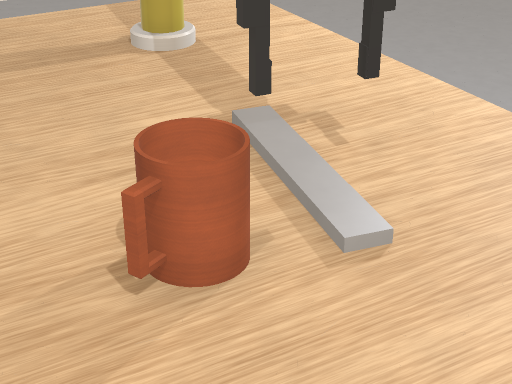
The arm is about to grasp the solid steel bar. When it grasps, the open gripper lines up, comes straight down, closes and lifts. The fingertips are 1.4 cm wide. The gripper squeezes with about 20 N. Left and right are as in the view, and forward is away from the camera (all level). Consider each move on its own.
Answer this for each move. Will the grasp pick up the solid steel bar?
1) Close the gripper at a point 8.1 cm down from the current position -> Yes
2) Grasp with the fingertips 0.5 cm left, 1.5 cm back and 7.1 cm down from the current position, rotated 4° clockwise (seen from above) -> No
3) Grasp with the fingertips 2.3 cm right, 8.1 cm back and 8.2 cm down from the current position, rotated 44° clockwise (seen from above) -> No
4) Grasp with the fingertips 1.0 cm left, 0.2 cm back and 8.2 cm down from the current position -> Yes
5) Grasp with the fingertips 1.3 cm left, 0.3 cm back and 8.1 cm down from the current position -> Yes
